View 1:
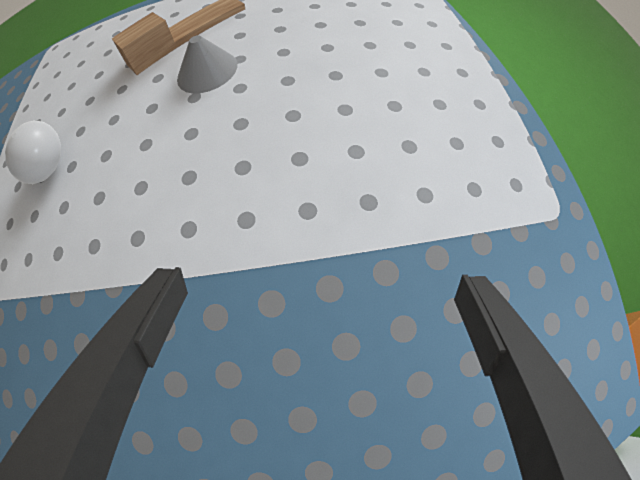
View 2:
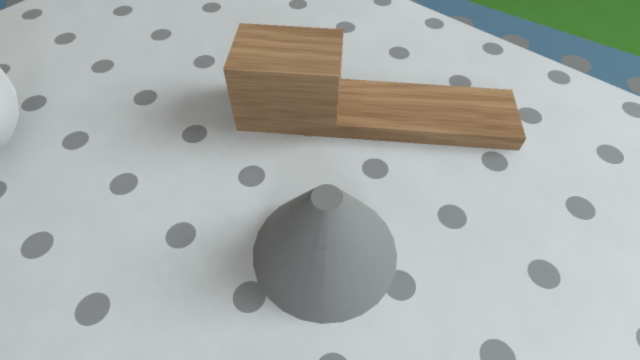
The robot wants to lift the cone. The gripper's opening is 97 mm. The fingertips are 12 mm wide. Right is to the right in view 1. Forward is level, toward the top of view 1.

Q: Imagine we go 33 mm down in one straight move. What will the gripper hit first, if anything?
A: Nothing
